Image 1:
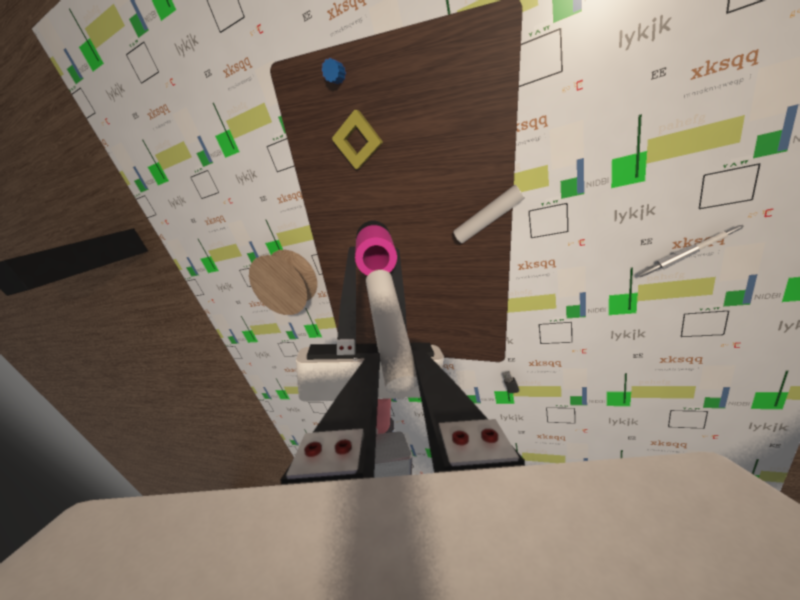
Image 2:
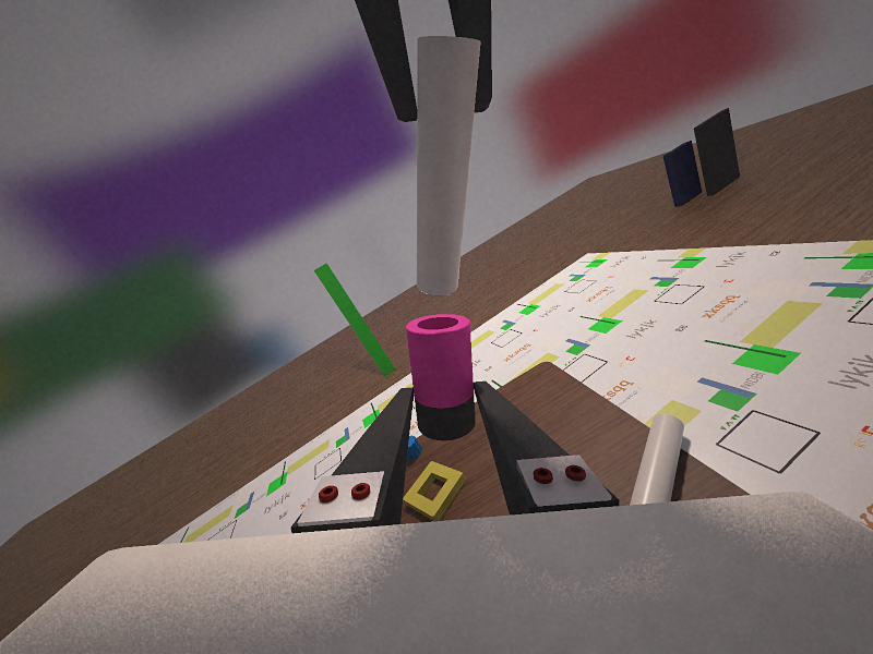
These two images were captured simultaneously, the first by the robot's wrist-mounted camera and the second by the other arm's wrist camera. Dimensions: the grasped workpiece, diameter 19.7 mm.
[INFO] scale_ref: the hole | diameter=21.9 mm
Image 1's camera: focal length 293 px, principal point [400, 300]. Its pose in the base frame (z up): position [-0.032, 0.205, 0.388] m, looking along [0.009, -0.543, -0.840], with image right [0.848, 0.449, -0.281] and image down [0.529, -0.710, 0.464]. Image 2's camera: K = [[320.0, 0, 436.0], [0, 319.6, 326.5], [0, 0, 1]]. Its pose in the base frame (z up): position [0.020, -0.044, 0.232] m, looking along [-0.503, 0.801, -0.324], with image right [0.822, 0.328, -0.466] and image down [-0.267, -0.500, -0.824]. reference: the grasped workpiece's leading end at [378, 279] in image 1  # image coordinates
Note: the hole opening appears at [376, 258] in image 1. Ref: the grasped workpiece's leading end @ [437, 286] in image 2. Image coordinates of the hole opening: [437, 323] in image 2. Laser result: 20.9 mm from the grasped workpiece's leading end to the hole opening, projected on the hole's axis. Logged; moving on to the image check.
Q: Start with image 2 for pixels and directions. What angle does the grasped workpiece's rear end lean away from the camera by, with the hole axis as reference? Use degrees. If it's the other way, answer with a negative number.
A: -19
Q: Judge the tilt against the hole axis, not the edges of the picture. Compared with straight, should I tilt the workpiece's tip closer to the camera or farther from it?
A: Closer to the camera.
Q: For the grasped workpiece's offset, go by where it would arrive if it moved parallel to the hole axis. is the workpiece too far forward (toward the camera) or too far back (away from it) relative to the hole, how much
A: too far forward, 9 mm
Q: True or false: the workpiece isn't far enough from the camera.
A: True
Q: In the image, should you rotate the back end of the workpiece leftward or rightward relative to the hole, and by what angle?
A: Leftward, 7°
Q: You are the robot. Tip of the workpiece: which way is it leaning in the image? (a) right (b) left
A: b
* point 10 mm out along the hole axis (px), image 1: [376, 262]
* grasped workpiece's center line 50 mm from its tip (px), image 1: [390, 331]
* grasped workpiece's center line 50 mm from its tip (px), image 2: [442, 172]
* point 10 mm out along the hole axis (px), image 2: [436, 304]
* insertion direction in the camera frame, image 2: [0.08, 0.95, 0.30]
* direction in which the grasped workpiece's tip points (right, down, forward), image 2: [-0.04, 0.80, 0.60]
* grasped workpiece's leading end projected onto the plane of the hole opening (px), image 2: [440, 328]
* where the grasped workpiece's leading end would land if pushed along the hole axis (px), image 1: [377, 268]
